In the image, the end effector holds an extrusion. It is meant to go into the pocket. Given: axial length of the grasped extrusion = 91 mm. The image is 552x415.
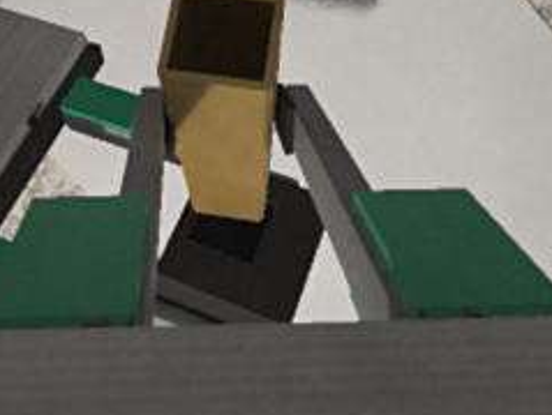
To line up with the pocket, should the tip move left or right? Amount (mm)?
Right, 1 mm

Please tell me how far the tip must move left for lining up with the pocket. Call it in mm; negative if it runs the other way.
-1

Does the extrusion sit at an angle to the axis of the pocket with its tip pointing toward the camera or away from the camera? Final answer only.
Away

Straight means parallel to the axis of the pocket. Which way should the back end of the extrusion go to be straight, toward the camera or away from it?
Away from the camera, by 11°.

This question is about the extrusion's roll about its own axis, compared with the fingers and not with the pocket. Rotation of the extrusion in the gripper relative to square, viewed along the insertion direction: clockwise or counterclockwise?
Clockwise

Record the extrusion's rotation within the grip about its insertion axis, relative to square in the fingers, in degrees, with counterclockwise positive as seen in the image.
-11°

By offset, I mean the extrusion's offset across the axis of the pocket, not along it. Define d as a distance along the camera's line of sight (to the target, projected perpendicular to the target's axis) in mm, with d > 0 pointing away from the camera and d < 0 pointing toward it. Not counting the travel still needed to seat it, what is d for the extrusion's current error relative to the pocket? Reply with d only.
-3

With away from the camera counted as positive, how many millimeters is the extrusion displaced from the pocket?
-3 mm

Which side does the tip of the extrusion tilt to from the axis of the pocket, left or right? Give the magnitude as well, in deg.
Right, 2 deg

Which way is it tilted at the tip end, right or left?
right

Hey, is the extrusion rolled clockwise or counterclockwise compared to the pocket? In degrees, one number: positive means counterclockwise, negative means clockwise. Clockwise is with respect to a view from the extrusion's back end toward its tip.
13

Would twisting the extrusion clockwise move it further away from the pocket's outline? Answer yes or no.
No

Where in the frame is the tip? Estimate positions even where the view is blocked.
(232, 182)

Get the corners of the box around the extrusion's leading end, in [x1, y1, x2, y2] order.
[191, 144, 271, 221]

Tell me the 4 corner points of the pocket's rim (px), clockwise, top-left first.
(213, 181), (275, 204), (251, 263), (187, 237)

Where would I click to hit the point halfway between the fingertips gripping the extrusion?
(224, 106)

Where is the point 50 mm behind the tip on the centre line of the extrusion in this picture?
(227, 117)

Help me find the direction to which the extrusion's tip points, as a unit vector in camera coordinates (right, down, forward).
[0.05, 0.42, 0.90]

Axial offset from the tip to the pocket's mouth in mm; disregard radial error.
32 mm

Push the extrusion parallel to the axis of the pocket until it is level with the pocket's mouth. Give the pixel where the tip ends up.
(229, 227)
